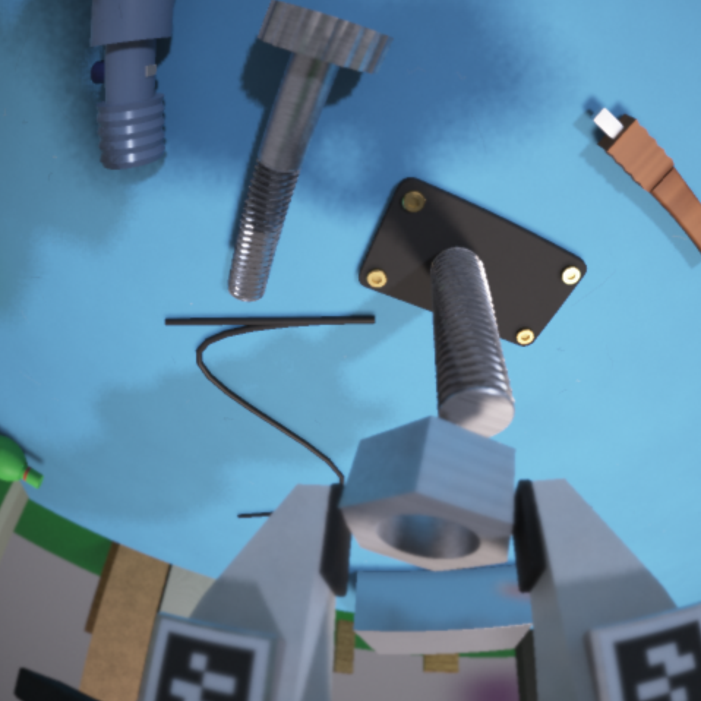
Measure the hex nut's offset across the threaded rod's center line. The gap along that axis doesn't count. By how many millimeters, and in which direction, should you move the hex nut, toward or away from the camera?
2 mm away from the camera
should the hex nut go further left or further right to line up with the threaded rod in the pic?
further right
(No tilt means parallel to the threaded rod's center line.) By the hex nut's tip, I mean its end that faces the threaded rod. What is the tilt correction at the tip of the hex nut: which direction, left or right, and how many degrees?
Left, 10°
